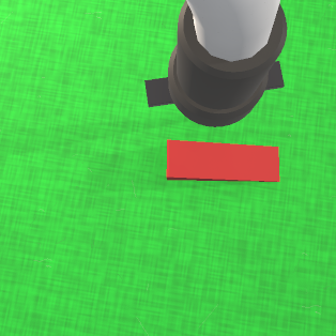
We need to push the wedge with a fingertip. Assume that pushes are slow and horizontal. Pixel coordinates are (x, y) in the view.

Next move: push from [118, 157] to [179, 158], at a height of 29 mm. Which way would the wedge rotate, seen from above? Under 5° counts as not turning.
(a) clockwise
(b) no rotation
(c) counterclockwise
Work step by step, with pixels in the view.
In the view, it goes mostly right.
The center of mass is at [208, 161].
The push's line passes through the center of mass.
Pushing right, through the center of mass, slides it with almost no turn.
Answer: b
